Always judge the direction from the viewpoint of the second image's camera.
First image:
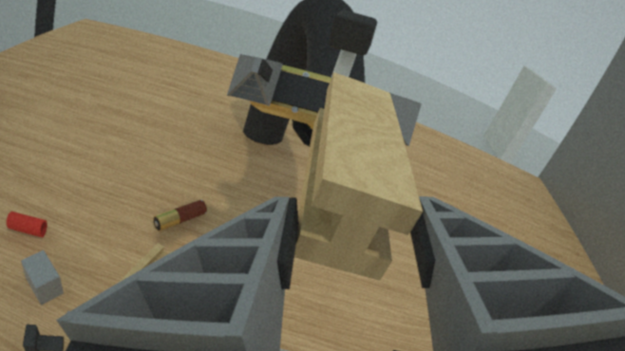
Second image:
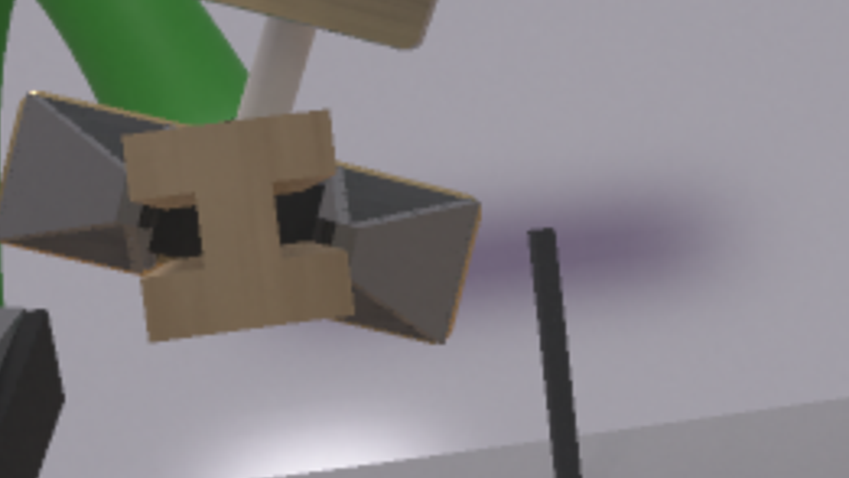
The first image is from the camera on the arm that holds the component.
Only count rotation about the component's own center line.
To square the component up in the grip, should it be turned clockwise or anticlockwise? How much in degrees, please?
21° clockwise

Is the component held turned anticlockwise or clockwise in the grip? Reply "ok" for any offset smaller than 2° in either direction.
Anticlockwise
